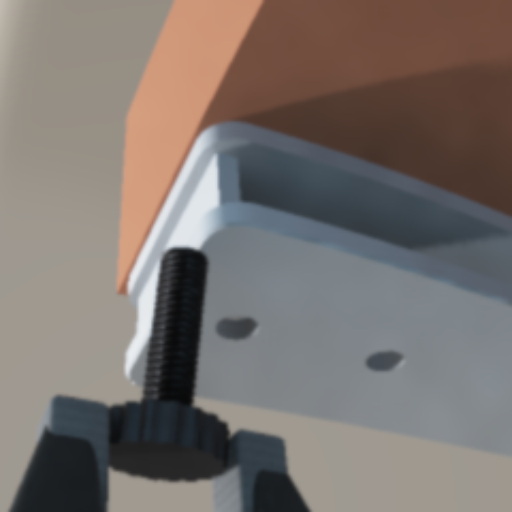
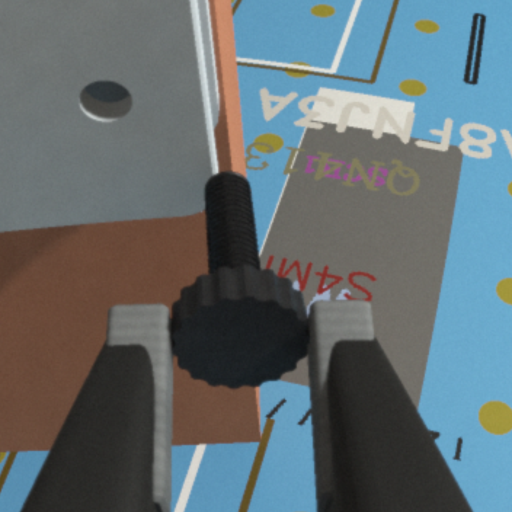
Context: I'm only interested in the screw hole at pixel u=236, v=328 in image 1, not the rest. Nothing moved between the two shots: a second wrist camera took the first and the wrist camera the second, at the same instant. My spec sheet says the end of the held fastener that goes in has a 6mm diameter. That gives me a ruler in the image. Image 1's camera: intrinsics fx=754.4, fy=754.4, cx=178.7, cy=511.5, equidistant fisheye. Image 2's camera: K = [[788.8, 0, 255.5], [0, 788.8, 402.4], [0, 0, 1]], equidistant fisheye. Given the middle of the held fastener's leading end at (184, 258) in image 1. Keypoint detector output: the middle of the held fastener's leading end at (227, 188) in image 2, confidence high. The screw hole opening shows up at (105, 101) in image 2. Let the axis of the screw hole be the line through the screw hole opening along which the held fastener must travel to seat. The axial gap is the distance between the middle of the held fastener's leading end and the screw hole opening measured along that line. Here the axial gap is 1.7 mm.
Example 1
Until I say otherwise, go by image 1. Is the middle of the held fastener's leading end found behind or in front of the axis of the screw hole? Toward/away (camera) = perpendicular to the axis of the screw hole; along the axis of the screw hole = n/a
in front
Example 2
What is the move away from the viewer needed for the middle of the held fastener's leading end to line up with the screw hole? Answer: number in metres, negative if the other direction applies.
+0.0182
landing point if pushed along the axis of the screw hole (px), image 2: (227, 179)
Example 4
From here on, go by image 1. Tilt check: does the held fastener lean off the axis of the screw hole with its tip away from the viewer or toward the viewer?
toward
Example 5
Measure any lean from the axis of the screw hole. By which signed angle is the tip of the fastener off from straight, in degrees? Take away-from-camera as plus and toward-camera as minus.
-6°
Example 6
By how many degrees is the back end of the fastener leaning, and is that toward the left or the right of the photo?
6°, toward the left.
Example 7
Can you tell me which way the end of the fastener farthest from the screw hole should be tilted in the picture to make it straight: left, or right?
Right
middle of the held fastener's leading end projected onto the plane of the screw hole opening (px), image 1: (184, 247)
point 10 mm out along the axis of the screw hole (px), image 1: (239, 388)
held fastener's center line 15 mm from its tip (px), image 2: (234, 269)
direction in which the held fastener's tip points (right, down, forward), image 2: [-0.08, -0.80, 0.60]
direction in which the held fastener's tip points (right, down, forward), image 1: [0.10, -0.97, 0.24]
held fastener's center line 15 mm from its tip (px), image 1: (171, 368)
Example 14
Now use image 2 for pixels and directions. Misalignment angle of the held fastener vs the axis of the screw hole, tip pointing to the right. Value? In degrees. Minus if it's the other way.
-2
